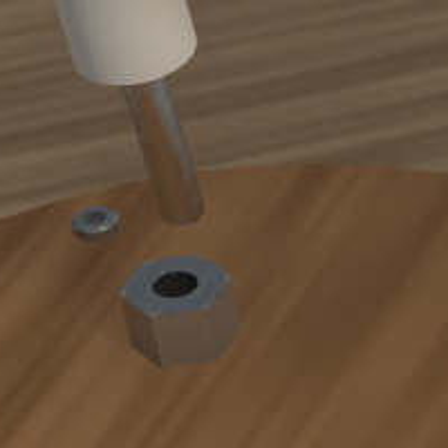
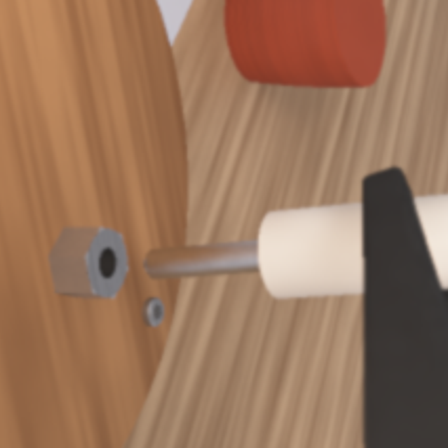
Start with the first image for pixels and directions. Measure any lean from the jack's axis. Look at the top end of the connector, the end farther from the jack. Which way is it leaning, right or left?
Left

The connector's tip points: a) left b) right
b

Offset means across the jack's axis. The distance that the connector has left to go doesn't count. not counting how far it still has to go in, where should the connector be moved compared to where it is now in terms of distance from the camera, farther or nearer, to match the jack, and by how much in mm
farther, 2.4 mm

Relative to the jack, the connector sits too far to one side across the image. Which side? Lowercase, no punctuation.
right

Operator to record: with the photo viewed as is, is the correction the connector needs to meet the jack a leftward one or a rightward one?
Leftward

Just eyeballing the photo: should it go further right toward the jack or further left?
It should go further left.
